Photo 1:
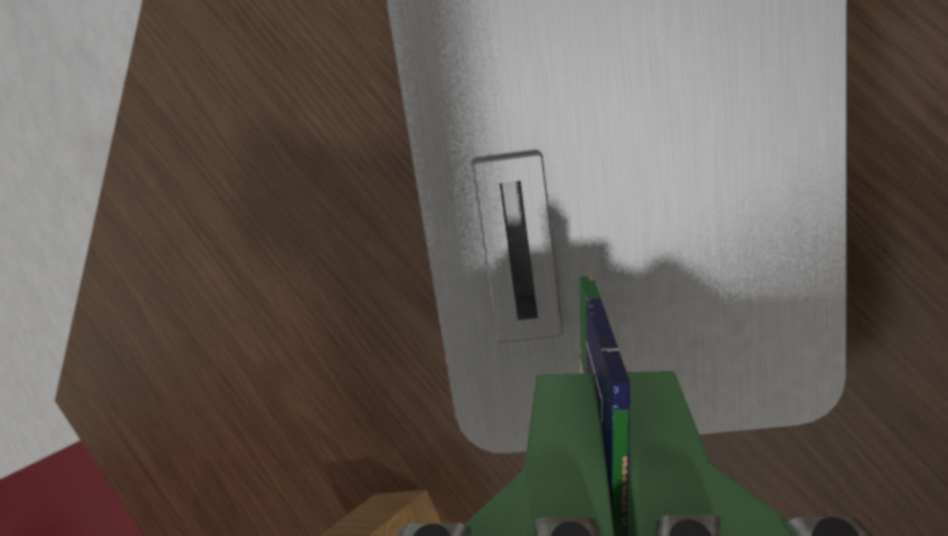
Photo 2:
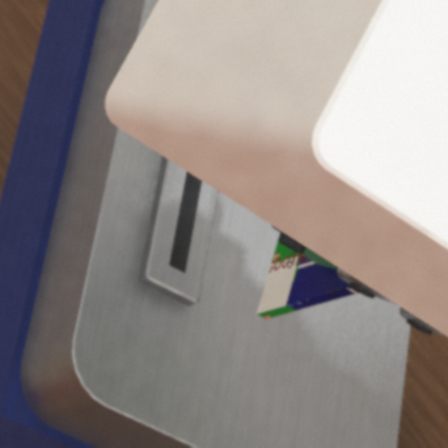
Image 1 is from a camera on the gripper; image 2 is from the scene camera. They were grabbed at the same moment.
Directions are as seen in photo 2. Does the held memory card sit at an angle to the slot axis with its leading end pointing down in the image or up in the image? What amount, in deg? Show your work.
Leading end at (277, 257)
10 mm back along its center line: (314, 245)
If it were straight, that would be at (313, 240)
The difference has a component of 4.3 px down in the image
At about 5.83 px/mm, that's 4.3 / 5.83 = 0.7 mm
Its rear end leans asin(0.7 / 10) = 4° that way, so its leading end points up in the image
=> 4 deg up
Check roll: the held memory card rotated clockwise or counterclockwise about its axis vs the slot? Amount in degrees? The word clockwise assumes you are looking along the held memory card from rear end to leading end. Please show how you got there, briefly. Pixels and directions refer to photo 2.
Across its leading end, its midline runs from (260, 316) to (294, 199)
Matched to the slot, that would run from (264, 319) to (289, 196)
So it's rolled about 5° clockwise
=> 5 deg clockwise
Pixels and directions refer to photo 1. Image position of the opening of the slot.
(519, 252)
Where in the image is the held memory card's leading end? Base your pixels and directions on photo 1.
(586, 345)
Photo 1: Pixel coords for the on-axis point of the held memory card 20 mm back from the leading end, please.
(605, 414)
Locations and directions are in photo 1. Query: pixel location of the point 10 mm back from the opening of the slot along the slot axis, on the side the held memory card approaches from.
(519, 269)
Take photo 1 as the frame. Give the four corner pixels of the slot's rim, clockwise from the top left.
(499, 183), (520, 180), (538, 318), (517, 320)
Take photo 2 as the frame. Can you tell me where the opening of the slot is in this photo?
(188, 207)
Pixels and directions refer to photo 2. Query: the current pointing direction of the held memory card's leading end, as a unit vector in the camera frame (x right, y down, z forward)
[-0.60, 0.32, 0.73]
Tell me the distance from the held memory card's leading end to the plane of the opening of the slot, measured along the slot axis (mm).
17.2
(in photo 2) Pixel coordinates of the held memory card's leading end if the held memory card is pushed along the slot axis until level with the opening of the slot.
(218, 283)
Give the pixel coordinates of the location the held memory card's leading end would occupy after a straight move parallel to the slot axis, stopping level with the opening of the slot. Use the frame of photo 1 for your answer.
(578, 307)
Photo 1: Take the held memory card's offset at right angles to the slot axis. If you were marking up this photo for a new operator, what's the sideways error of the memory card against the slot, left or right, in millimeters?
Right, 9.2 mm
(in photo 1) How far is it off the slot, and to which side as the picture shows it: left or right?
9.2 mm to the right
